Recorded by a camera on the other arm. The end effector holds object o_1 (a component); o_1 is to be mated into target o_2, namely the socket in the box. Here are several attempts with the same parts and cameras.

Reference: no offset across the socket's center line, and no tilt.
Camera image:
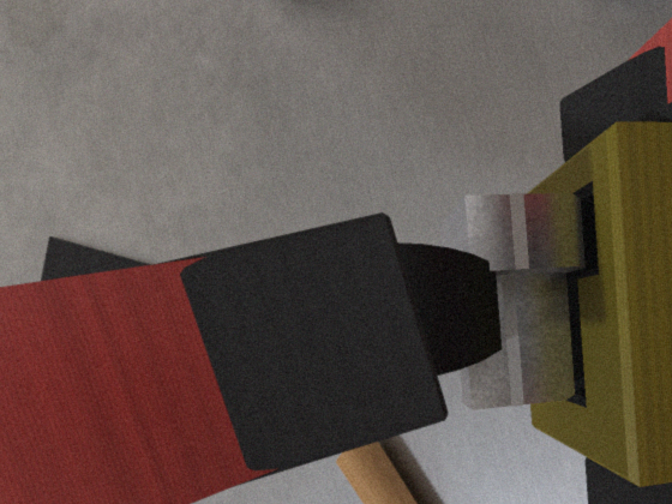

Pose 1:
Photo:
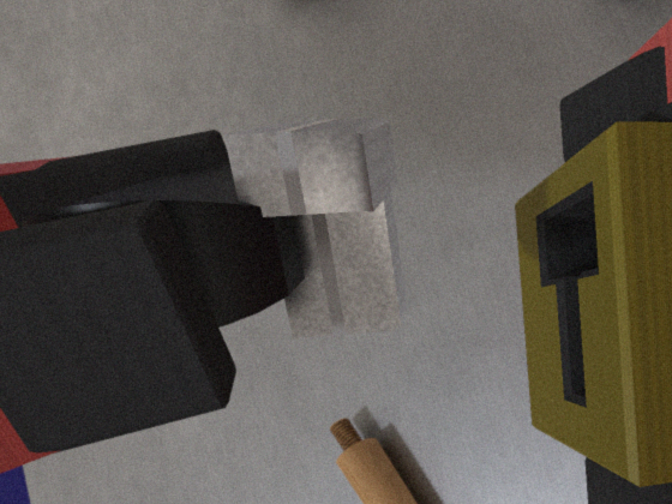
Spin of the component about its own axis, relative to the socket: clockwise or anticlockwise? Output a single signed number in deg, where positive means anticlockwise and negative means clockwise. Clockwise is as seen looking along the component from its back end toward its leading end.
-18
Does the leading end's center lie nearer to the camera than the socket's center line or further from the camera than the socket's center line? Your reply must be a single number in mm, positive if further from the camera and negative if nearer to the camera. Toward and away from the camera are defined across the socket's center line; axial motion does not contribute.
2.4
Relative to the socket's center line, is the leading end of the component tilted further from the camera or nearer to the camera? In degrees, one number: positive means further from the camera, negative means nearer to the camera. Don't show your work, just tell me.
-11
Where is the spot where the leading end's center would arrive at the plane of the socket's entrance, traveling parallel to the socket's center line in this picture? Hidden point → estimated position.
(558, 221)

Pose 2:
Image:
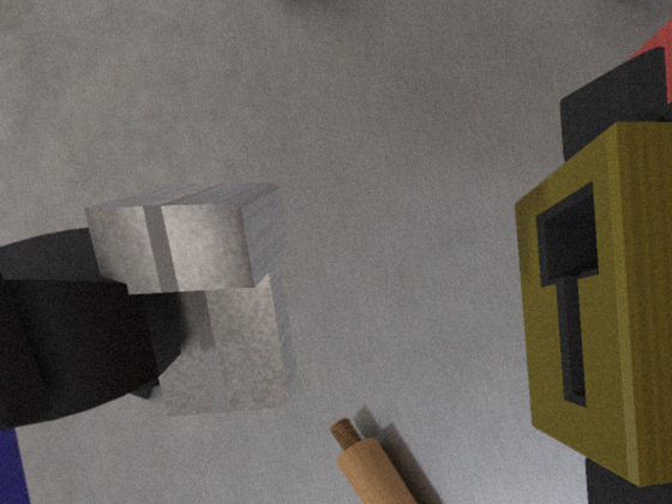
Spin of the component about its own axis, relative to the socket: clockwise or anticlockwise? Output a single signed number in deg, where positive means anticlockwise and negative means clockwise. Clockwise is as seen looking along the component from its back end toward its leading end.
-15
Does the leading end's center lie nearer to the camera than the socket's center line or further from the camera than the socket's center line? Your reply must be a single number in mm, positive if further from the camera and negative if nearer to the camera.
0.5
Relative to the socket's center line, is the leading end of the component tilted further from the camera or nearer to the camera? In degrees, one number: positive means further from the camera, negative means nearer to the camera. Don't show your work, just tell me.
-5
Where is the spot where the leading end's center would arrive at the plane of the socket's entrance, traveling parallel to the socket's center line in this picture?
(565, 281)

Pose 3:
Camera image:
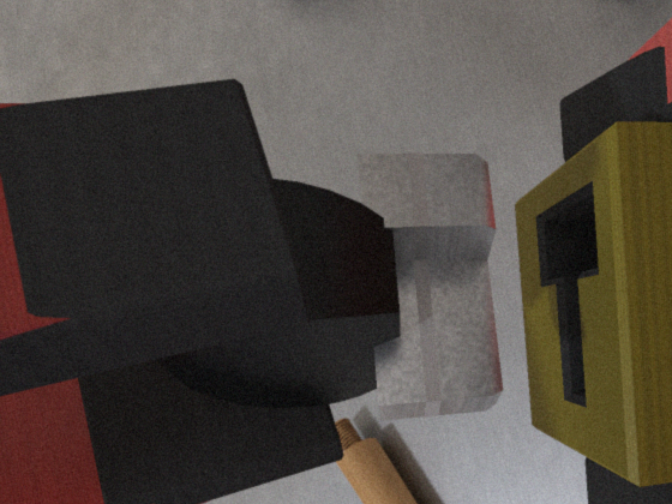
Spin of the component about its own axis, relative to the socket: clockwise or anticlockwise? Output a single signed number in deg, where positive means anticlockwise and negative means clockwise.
19
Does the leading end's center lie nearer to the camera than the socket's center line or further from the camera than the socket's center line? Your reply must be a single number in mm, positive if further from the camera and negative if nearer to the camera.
-6.7
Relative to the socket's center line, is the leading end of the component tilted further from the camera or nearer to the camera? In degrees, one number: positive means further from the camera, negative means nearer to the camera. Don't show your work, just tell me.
-2
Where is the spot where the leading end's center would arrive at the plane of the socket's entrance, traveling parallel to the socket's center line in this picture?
(581, 296)

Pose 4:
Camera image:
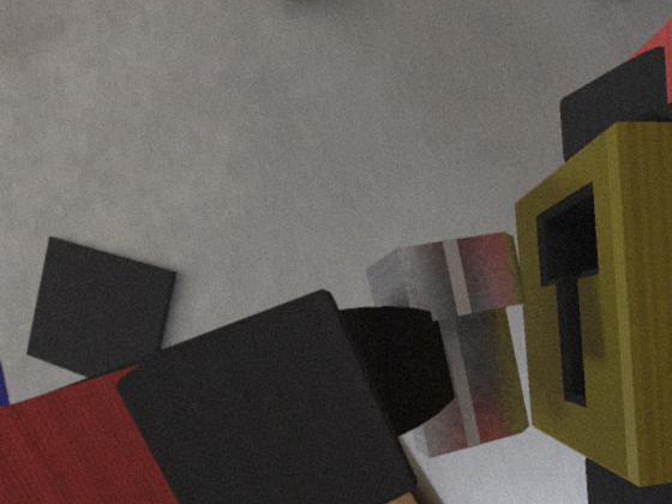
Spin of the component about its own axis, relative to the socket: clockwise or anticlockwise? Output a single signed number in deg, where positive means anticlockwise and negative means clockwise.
0
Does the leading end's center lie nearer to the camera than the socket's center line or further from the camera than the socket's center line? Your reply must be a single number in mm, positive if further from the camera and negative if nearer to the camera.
1.4
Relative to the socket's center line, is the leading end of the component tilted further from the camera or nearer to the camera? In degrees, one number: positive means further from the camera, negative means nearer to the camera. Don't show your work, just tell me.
7
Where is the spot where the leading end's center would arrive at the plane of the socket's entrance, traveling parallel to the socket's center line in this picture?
(566, 331)

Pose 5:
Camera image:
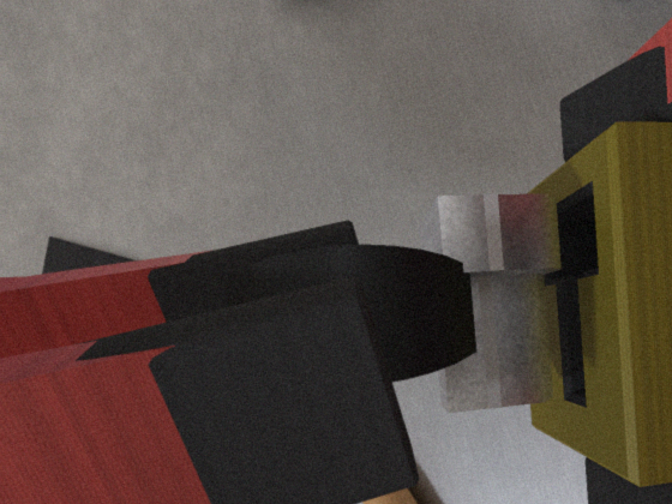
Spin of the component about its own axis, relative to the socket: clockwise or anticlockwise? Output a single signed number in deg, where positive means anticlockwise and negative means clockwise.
0
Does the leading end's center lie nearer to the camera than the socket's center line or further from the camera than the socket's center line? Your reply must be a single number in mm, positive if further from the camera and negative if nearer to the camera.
0.0
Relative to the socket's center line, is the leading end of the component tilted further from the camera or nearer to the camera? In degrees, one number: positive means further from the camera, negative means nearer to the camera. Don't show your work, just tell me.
0
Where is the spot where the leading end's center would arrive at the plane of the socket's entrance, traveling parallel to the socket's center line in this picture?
(567, 303)

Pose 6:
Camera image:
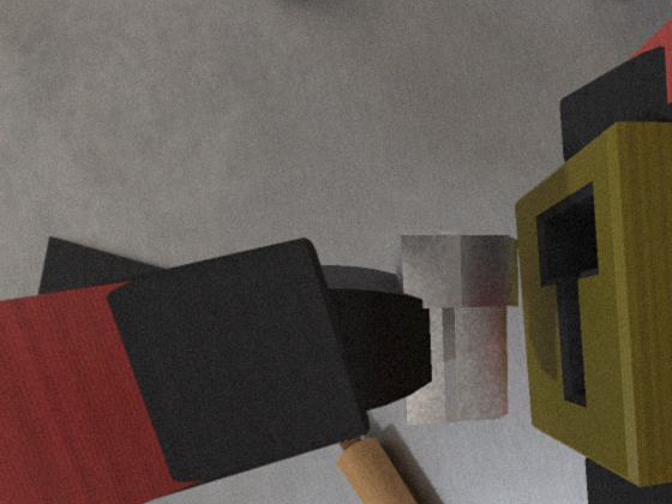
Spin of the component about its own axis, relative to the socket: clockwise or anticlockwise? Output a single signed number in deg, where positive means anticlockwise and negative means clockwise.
-9
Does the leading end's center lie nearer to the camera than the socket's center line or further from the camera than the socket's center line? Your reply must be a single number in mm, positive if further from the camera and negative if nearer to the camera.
5.5
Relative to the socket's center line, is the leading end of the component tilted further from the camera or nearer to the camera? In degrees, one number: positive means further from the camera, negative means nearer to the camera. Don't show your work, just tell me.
-1
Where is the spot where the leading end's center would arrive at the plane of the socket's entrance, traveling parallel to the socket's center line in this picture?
(558, 319)

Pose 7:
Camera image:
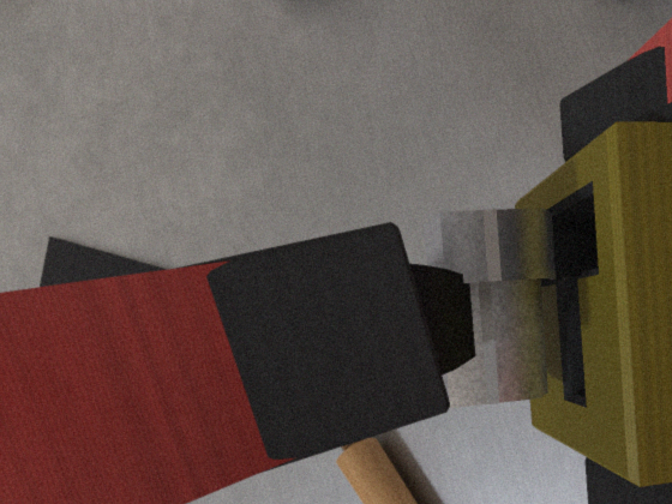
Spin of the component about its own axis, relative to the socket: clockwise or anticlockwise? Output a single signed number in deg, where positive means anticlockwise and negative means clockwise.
-4
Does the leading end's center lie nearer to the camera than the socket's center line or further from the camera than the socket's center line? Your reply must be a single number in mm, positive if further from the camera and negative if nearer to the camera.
5.6
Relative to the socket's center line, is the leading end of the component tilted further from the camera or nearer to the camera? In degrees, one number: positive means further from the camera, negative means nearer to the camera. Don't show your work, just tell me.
-1
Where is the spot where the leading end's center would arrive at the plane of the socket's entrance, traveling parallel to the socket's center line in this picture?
(556, 304)
